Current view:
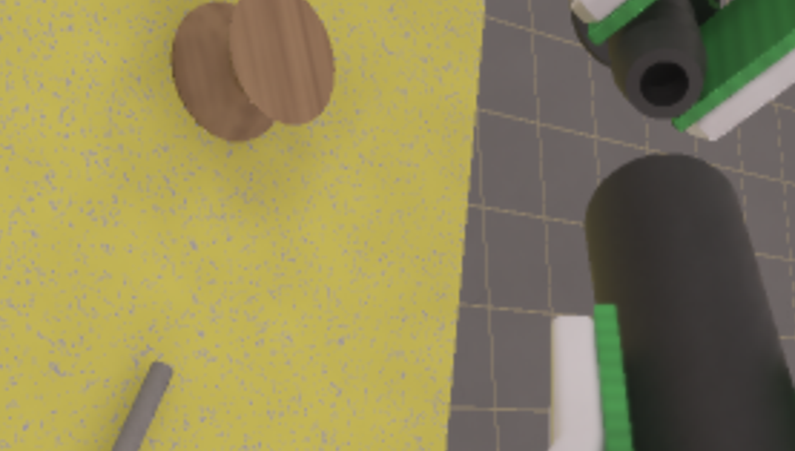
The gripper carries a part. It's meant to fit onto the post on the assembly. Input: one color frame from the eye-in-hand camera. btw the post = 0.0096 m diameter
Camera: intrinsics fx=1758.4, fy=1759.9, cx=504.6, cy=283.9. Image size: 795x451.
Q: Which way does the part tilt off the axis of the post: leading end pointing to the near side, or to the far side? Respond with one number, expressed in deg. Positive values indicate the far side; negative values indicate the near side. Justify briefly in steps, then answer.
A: Leading end at (662, 220)
30 mm back along its center line: (708, 429)
If it were straight, that would be at (700, 410)
The difference has a component of 21.0 px to the far side
At about 11.2 px/mm, that's 21.0 / 11.2 = 1.9 mm
Its rear end leans asin(1.9 / 30) = 4° that way, so its leading end points to the near side
=> -4
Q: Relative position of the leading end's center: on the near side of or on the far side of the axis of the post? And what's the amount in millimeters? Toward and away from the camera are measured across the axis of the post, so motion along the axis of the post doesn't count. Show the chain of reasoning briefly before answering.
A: Leading end at (662, 220), post at (664, 84)
Gap along the axis ≈ 19.6 mm
Pushed straight on, it lands at (643, 127)
Its miss has a component of 37.2 px to the far side
Scale that way ≈ 9.39 px/mm
Offset = 37.2 / 9.39 = 4.0 mm
=> far side, 4.0 mm
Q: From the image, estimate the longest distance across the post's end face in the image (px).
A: 77 px
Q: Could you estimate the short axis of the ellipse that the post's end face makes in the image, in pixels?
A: 70 px
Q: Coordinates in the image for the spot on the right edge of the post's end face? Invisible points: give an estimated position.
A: (702, 75)
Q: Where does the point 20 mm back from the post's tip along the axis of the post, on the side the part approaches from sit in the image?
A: (686, 175)
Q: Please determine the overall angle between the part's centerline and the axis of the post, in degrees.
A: 4°
